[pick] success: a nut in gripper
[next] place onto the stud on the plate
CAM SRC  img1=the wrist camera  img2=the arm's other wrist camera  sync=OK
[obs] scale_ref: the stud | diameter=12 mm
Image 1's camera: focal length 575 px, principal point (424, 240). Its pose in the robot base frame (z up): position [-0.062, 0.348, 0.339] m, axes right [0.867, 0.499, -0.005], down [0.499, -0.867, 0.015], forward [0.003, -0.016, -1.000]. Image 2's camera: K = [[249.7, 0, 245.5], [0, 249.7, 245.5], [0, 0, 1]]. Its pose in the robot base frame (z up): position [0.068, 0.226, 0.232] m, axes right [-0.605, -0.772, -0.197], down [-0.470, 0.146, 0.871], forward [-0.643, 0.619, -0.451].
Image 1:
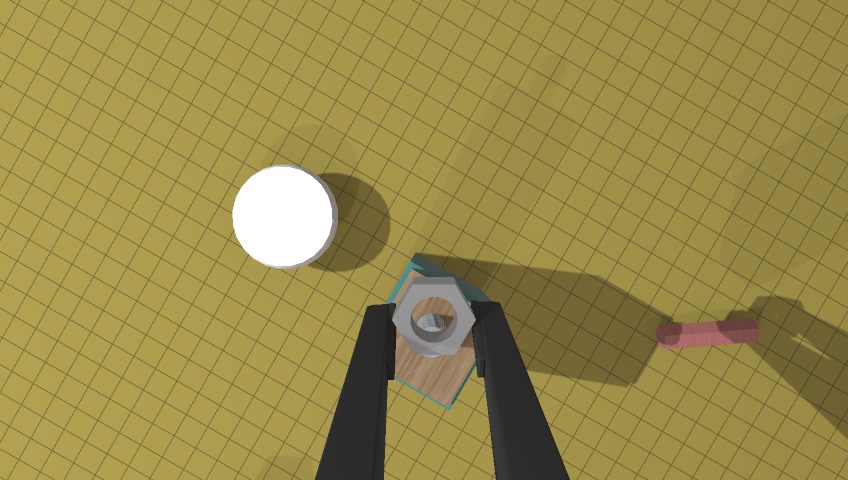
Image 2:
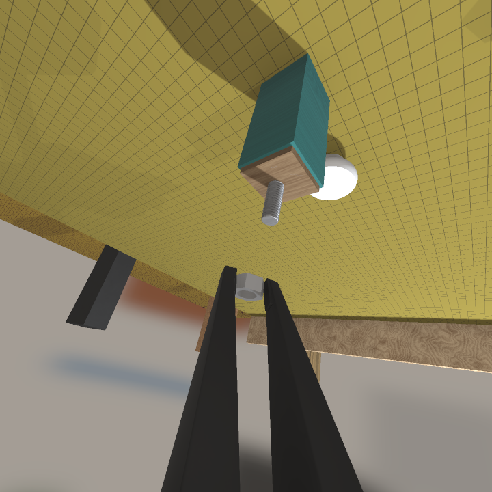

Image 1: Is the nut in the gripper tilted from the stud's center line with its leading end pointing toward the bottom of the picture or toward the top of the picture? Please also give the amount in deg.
7° up
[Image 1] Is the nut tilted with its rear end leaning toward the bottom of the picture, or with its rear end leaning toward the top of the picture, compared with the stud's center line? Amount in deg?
7° down
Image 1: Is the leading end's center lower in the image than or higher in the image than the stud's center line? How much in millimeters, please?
16.5 mm higher
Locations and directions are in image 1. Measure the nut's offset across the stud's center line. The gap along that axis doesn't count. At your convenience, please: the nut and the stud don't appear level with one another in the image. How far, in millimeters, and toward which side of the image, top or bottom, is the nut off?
Toward the top, 16.5 mm
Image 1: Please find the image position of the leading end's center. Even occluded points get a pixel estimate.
(433, 310)
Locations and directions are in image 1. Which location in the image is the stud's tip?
(431, 342)
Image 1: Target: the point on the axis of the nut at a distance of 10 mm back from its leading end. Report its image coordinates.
(433, 319)
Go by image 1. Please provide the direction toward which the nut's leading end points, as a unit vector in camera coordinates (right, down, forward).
[0.00, -0.13, 0.99]
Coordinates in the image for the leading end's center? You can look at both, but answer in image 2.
(249, 280)
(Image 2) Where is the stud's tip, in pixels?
(269, 221)
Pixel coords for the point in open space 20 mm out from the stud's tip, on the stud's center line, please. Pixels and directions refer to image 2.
(264, 247)
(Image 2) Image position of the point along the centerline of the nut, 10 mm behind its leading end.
(246, 294)
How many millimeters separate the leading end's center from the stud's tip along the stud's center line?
38.3 mm
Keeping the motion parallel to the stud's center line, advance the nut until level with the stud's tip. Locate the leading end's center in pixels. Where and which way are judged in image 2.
(259, 231)
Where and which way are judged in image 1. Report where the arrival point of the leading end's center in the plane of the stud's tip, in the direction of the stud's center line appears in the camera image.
(432, 295)
